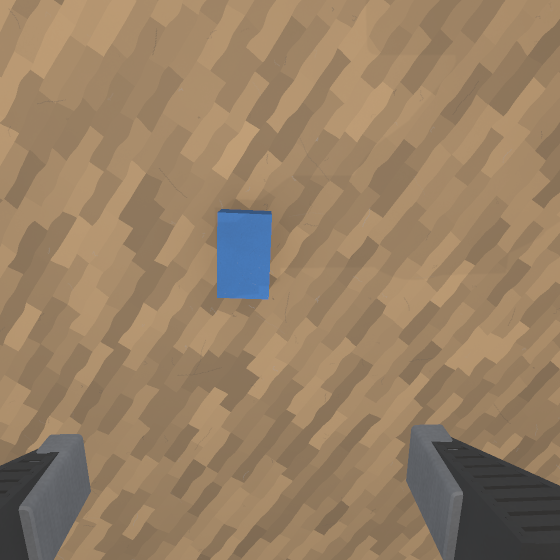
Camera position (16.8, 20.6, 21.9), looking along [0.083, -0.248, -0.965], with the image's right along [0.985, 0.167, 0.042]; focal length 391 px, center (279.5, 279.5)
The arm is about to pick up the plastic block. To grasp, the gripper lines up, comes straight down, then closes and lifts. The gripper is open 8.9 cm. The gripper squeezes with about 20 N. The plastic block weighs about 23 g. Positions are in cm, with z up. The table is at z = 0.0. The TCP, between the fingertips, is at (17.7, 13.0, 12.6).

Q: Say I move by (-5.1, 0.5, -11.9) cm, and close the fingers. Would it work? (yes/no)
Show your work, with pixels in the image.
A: Open fingertips: (85, 292) and (247, 290)
Their height above the table: 0.7 cm
Way in: a finger hits the plastic block at (261, 280).
Answer: no
